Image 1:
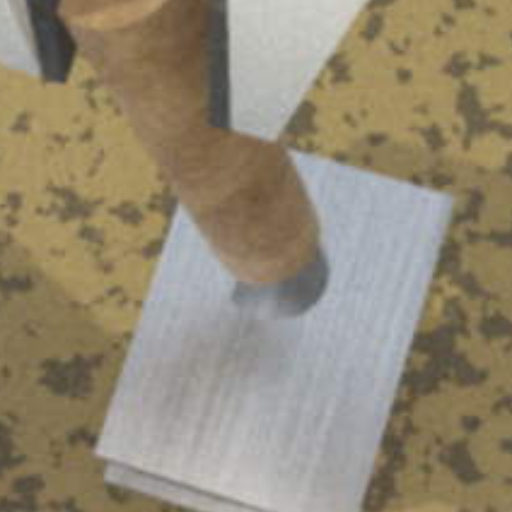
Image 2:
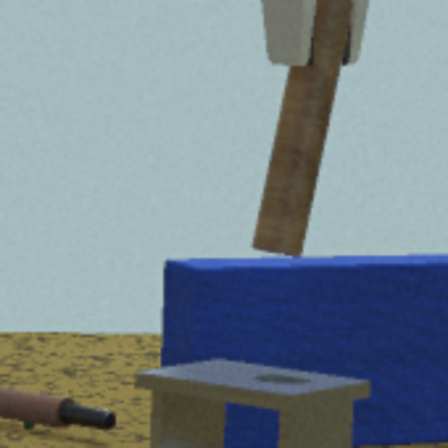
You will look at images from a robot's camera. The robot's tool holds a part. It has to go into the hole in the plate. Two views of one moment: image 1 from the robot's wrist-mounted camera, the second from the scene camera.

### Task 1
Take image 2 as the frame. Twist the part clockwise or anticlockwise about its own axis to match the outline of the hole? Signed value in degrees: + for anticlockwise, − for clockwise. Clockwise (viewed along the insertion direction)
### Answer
-0.6

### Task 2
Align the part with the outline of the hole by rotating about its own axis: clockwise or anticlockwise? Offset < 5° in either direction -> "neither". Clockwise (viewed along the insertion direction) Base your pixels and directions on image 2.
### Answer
neither

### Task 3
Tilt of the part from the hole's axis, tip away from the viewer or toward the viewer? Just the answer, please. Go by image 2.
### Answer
Toward

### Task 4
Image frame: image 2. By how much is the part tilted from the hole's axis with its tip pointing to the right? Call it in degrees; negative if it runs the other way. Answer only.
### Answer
-9.5

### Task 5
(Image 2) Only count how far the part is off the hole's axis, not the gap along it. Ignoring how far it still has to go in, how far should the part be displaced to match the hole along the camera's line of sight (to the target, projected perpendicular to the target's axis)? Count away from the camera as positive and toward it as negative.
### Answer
-3.3 mm

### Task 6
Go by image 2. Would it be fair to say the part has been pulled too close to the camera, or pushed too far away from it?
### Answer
pushed

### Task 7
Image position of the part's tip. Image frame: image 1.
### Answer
(265,232)

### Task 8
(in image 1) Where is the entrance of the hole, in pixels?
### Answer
(275,268)

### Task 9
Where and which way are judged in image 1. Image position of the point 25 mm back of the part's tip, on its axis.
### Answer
(211,135)

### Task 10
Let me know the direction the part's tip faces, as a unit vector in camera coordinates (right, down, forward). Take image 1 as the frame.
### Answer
[0.32, 0.31, 0.90]

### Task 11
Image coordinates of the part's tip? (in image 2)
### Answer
(276,252)

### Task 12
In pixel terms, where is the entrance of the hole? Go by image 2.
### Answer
(282,379)

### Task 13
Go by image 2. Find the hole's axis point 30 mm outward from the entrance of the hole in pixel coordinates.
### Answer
(287,244)

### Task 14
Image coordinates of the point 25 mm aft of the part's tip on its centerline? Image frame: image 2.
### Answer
(299,142)

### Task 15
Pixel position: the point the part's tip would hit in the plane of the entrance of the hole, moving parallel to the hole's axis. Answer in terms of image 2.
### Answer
(271,376)

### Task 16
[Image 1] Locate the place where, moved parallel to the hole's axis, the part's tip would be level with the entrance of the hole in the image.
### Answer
(255,295)
